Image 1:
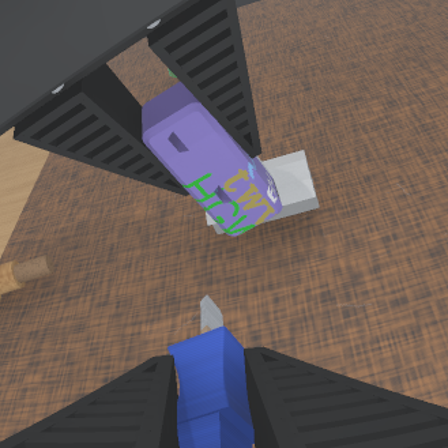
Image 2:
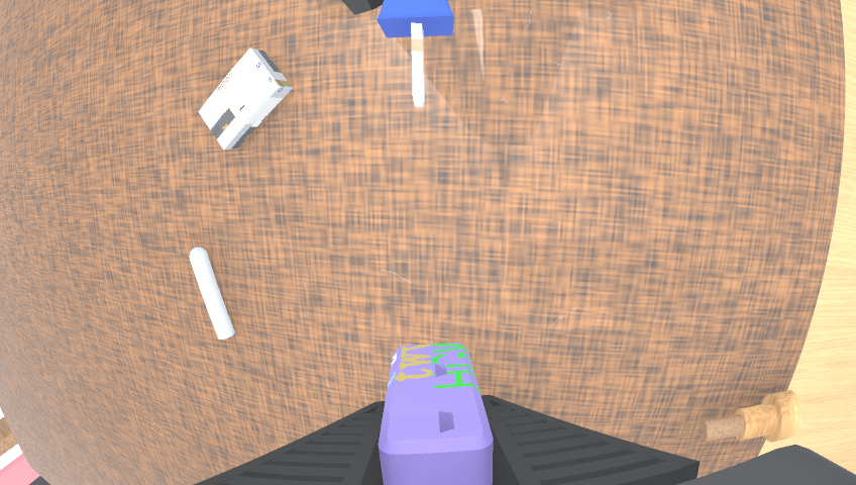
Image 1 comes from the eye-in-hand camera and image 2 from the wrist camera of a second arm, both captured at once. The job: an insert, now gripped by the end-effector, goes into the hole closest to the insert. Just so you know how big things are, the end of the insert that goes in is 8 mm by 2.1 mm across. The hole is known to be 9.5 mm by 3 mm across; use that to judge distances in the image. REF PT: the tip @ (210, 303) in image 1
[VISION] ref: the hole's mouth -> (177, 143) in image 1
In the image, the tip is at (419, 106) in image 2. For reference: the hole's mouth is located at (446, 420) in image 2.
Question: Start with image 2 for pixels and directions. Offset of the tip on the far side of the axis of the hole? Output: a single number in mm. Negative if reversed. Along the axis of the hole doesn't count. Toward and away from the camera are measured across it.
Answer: 3

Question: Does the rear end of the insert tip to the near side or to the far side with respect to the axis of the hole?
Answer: near side

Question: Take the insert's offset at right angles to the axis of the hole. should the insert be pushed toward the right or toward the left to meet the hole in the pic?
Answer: toward the right

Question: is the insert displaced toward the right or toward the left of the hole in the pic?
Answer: toward the left
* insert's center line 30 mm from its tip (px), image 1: (214, 406)
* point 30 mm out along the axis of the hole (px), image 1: (184, 204)
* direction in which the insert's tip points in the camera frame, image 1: [-0.02, -0.47, 0.88]
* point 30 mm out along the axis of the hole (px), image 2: (439, 286)
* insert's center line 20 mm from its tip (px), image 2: (417, 10)
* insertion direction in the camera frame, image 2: [0.05, 0.99, 0.12]
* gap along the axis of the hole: 65 mm
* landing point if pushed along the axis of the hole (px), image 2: (436, 414)
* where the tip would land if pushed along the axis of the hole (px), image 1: (187, 146)

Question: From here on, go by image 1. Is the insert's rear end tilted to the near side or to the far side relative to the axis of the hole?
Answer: near side
